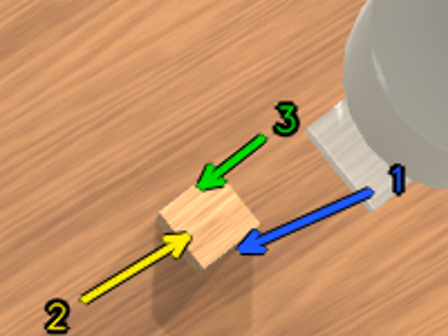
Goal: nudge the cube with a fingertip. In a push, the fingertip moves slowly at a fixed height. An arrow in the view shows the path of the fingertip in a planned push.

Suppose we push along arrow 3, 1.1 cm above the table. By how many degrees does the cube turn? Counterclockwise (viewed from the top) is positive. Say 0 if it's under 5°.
17
